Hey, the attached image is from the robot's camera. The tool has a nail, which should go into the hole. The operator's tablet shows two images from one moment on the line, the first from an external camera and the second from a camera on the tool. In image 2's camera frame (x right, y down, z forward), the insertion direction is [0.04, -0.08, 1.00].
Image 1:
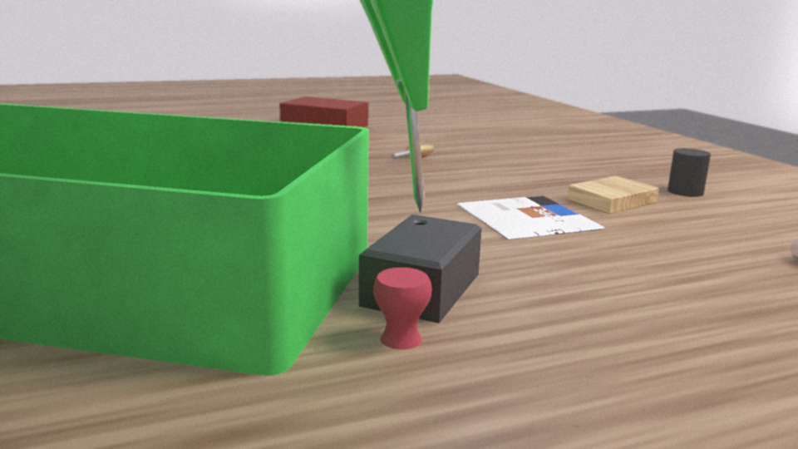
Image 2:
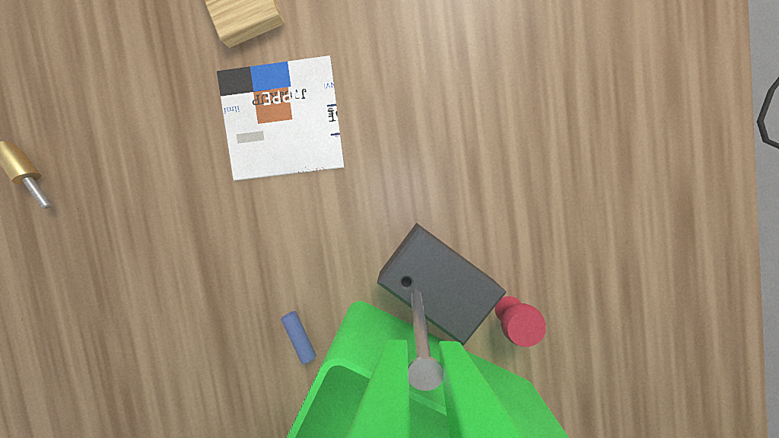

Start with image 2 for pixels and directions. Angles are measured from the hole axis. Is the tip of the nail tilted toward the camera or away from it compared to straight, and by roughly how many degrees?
Toward the camera, 7°

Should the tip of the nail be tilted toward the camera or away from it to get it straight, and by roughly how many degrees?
Away from the camera, 7°

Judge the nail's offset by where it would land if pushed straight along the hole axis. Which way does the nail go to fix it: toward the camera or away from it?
Toward the camera, 1 mm.

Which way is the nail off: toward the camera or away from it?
Away from the camera, 1 mm.
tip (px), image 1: (420, 212)
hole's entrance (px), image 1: (419, 222)
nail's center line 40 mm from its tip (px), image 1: (412, 114)
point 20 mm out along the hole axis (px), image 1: (421, 175)
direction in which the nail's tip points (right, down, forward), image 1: [0.09, 0.93, 0.35]
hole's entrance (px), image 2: (406, 282)
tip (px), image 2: (415, 288)
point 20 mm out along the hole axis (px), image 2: (407, 297)
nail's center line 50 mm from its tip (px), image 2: (424, 366)
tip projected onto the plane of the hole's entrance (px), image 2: (414, 284)
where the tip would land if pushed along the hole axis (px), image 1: (419, 225)
